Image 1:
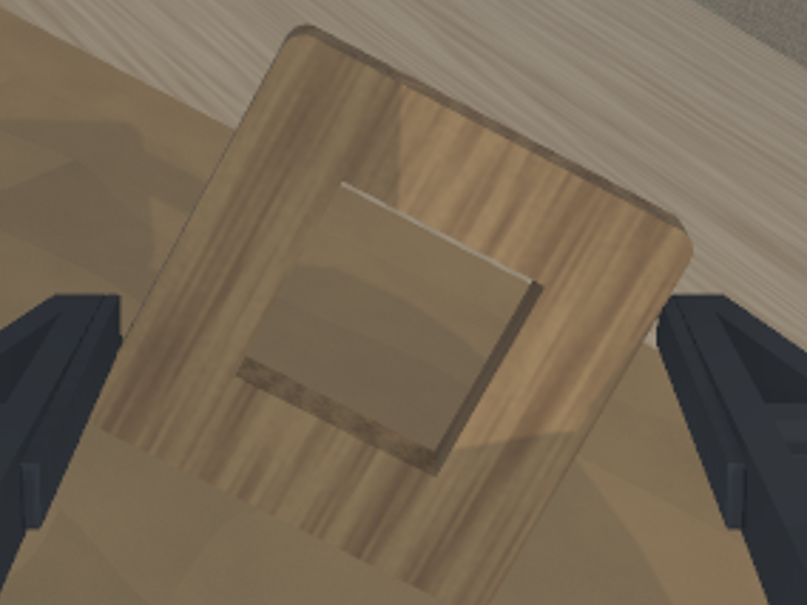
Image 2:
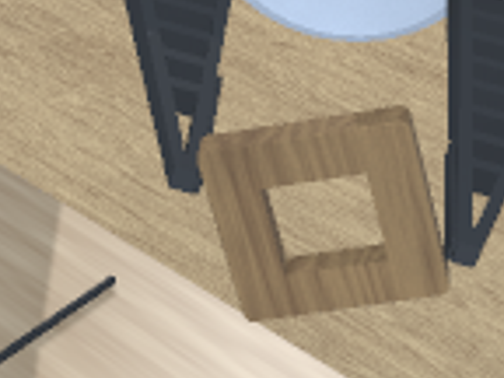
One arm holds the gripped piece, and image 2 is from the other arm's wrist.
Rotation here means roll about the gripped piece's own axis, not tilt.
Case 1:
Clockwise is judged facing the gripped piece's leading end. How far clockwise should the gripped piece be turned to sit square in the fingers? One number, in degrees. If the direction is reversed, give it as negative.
+28.3
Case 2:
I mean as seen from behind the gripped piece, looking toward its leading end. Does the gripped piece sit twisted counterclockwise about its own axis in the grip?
no
